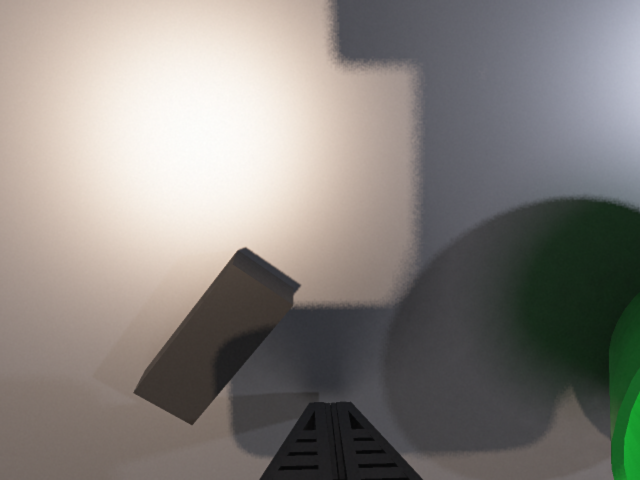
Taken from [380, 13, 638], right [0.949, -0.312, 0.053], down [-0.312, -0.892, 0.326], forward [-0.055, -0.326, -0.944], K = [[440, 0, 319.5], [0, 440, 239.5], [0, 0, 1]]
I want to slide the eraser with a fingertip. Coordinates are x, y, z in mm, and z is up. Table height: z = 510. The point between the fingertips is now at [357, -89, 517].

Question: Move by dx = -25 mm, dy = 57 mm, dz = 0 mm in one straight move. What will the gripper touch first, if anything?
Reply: The eraser

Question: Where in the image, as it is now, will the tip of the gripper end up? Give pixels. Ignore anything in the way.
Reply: [191, 290]

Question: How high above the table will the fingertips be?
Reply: 7 mm
